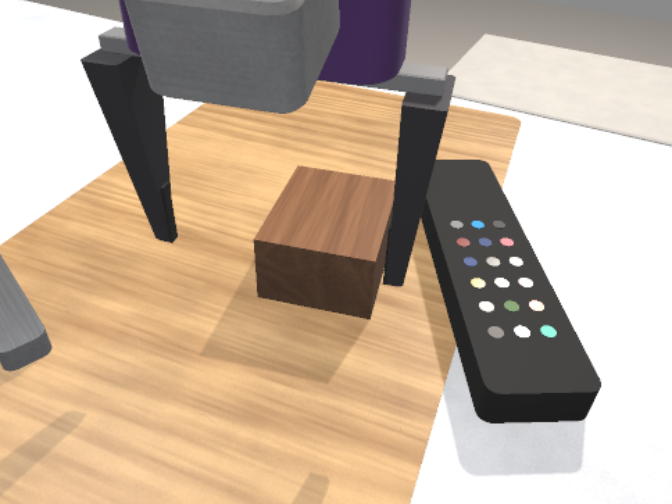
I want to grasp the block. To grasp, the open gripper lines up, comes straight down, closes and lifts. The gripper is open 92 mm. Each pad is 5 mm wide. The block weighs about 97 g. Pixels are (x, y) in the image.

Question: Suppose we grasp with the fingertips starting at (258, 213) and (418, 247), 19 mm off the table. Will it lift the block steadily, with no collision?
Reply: Yes.
